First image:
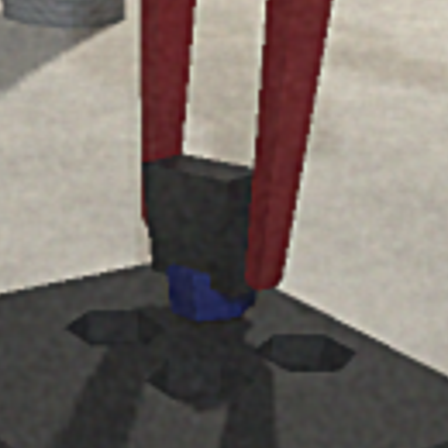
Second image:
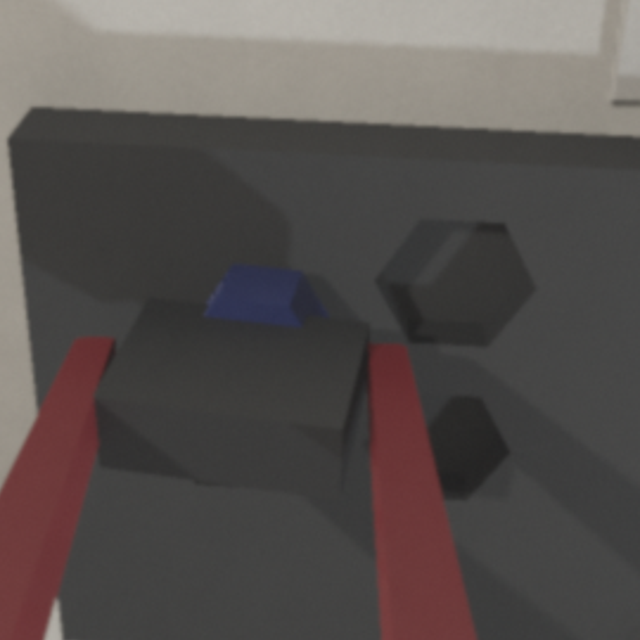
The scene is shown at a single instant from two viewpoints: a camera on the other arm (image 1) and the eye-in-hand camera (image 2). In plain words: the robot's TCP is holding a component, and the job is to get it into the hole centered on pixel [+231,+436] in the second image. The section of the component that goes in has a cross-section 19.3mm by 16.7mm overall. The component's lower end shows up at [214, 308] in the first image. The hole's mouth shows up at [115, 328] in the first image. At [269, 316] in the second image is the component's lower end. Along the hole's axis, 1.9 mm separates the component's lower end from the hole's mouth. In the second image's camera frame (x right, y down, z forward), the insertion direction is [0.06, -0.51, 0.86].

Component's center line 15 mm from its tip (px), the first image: [208, 238]
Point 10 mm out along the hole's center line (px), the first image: [115, 282]
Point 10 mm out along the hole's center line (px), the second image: [224, 477]
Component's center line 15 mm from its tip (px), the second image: [244, 378]
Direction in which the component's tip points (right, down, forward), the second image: [0.19, -0.55, 0.81]
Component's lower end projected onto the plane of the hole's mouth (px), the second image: [270, 309]
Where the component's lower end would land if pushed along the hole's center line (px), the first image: [213, 316]

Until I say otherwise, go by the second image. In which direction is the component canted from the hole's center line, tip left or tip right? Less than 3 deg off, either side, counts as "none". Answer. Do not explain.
Right

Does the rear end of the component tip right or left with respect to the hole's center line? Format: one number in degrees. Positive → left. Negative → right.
7

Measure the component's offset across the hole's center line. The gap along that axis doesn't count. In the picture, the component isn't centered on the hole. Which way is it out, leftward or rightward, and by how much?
Rightward, 2.3 mm

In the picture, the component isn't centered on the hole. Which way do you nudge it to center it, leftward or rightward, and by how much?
Leftward, 2.3 mm

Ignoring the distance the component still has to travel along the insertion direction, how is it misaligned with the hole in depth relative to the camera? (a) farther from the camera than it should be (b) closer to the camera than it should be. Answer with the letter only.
b

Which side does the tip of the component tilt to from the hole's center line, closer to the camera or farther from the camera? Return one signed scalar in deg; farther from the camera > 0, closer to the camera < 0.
-4

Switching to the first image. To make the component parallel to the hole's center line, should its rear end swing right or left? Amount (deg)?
7 deg right
